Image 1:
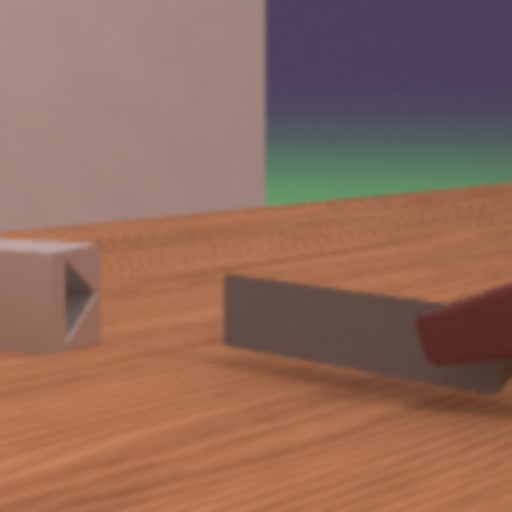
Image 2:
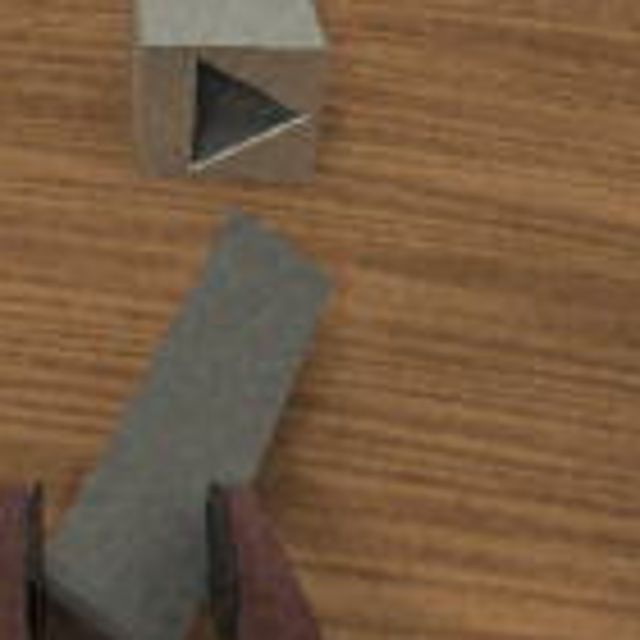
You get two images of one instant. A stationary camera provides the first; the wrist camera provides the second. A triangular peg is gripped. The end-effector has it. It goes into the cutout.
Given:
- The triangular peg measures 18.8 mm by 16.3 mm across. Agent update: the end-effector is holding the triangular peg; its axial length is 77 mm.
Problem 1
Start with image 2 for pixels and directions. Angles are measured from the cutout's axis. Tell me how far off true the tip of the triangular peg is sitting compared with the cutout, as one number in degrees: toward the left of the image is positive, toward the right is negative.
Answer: -22°
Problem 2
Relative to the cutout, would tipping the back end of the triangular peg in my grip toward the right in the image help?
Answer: Yes
